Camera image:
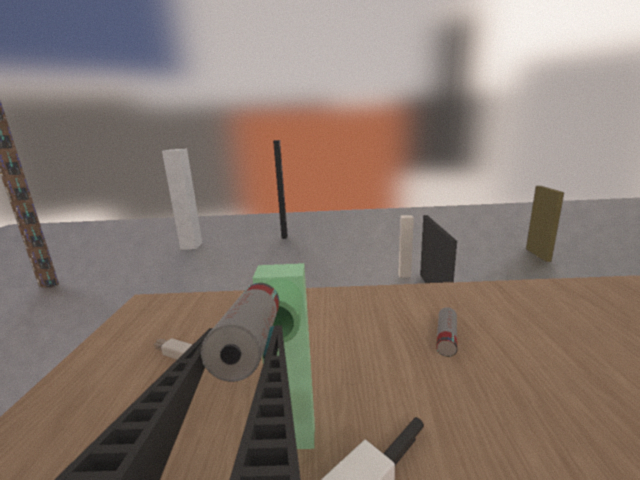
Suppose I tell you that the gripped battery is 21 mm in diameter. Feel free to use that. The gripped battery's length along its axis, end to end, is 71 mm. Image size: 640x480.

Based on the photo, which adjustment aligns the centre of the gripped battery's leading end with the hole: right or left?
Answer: right
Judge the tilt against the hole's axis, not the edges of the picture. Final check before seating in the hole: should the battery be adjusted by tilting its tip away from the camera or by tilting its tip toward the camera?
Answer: It should be adjusted by tilting its tip 14° toward the camera.
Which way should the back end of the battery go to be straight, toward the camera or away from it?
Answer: Away from the camera, by 14°.
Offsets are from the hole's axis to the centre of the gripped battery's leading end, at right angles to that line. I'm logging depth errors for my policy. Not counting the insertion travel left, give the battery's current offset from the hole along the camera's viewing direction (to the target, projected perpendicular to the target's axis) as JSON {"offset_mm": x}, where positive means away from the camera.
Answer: {"offset_mm": -14.8}
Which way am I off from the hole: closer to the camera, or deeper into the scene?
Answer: Closer to the camera.
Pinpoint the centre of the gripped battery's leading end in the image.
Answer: (260, 301)
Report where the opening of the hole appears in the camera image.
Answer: (274, 322)
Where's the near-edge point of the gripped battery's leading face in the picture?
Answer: (265, 283)
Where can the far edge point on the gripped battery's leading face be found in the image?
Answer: (255, 318)
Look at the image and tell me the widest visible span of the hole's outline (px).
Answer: 40 px
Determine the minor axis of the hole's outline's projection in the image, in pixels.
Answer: 34 px
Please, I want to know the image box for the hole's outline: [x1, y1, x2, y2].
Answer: [254, 305, 294, 339]
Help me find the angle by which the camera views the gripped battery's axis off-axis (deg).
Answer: 17°
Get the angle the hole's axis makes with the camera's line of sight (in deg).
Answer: 33°
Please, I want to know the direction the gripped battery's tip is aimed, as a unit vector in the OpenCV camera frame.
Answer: [-0.03, -0.08, 1.00]
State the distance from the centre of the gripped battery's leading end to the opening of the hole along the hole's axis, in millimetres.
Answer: 5.7 mm
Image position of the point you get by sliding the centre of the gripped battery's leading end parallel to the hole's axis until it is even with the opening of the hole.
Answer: (262, 296)
